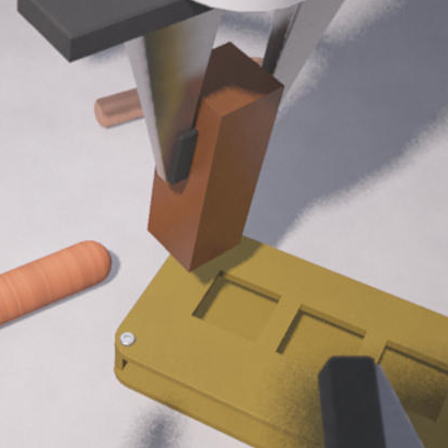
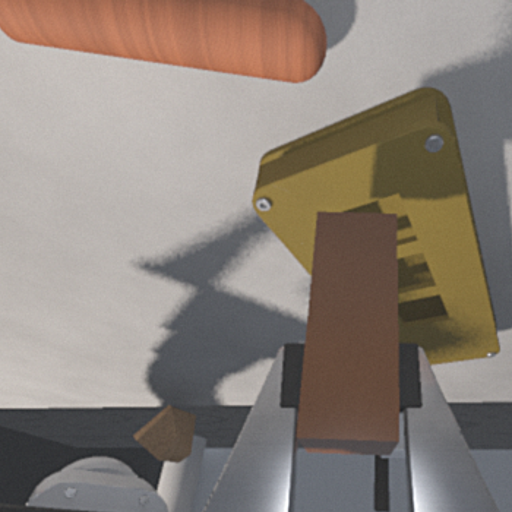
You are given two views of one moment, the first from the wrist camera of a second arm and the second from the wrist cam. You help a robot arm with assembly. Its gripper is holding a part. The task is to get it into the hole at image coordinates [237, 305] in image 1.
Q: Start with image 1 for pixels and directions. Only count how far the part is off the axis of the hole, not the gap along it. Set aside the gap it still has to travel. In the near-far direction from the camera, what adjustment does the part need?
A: Move it nearer the camera.
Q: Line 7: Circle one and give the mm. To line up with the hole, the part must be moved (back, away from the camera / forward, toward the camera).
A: Forward, toward the camera, 6.6 mm
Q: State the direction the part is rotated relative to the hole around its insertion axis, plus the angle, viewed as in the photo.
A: clockwise, 24°
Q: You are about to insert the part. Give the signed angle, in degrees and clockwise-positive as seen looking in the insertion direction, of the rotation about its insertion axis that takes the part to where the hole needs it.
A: -24°
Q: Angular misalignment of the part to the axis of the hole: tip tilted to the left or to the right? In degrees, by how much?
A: Left, 3 degrees
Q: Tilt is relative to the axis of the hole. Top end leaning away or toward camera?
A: toward
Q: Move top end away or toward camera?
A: away
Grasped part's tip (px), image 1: [193, 236]
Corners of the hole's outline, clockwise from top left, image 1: [220, 270], [282, 295], [255, 343], [191, 315]
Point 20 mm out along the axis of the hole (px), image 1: [246, 265]
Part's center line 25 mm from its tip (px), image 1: [204, 180]
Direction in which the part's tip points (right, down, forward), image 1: [-0.06, 0.52, 0.85]
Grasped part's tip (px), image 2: [356, 238]
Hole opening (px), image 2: [377, 227]
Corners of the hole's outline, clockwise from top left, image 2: [334, 214], [398, 193], [418, 240], [360, 255]
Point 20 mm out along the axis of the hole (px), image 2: [377, 271]
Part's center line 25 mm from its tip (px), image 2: [353, 313]
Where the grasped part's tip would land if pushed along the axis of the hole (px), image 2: [358, 185]
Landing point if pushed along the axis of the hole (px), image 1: [186, 282]
